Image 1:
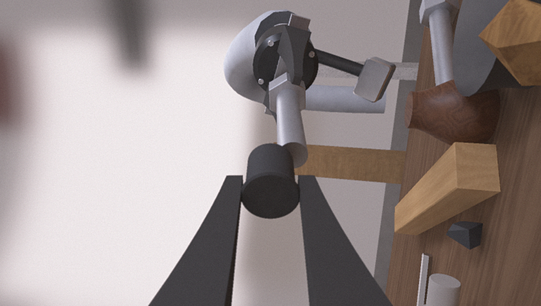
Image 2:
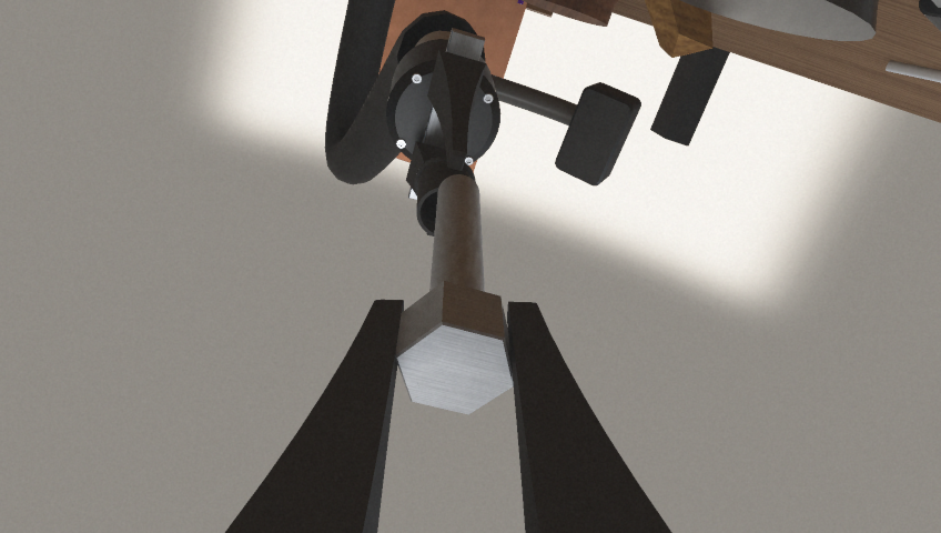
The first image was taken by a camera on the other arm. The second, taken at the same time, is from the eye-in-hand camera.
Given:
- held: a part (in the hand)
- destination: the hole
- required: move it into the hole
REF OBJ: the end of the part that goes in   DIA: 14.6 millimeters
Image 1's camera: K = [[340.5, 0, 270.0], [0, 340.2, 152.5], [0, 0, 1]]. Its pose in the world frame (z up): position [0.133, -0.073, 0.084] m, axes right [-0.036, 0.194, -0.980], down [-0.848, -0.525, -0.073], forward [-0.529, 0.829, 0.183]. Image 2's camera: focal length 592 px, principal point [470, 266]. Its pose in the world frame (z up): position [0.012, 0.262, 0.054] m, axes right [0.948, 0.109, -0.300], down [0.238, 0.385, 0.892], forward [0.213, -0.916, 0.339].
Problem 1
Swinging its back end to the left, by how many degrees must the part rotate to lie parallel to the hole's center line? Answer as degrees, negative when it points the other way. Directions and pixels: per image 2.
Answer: -2.2
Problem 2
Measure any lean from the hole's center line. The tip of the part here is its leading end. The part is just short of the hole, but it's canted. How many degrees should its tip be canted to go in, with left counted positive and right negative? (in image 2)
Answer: +2.2°
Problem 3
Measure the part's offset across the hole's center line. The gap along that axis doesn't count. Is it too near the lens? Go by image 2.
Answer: Yes
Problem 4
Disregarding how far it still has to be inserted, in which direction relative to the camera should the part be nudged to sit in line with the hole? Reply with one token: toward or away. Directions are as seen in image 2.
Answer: away
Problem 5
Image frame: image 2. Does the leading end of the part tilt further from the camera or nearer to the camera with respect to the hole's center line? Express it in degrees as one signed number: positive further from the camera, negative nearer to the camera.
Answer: 1.3
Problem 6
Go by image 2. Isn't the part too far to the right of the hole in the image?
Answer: Yes
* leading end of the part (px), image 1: [292, 155]
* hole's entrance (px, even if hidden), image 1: [270, 162]
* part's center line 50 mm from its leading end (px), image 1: [288, 114]
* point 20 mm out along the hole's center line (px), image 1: [270, 141]
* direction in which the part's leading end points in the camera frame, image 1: [-0.01, 0.49, -0.87]
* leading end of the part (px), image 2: [458, 193]
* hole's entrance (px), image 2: [446, 213]
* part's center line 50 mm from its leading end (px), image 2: [457, 271]
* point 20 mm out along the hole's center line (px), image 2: [446, 242]
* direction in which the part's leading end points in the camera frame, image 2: [-0.01, -0.53, 0.85]
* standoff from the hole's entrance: 3.7 mm
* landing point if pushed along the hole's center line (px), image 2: [458, 189]
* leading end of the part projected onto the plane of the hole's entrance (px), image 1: [293, 159]
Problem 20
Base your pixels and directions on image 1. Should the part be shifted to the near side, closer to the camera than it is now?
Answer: No
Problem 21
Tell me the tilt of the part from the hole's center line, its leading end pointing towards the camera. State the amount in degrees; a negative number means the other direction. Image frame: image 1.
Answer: 2.5
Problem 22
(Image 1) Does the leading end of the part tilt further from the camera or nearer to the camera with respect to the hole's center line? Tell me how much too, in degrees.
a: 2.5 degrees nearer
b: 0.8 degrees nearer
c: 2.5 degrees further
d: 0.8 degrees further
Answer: a
